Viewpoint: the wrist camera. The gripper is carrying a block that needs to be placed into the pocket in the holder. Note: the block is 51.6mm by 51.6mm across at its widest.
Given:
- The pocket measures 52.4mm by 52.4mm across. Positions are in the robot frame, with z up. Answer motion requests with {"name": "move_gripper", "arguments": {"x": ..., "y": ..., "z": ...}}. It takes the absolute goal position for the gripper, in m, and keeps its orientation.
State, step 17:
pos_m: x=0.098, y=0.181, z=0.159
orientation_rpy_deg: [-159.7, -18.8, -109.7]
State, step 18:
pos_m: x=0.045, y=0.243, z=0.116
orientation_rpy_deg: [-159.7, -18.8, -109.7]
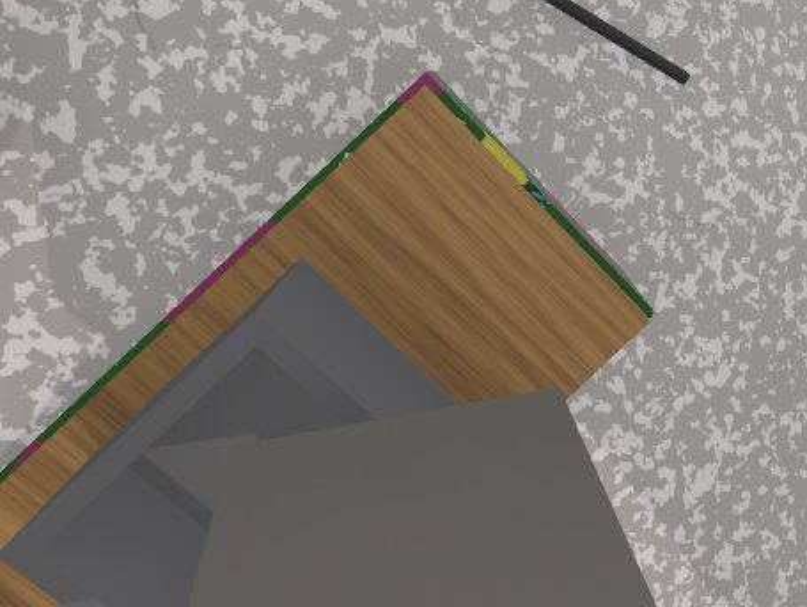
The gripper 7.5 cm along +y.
{"name": "move_gripper", "arguments": {"x": 0.045, "y": 0.318, "z": 0.116}}
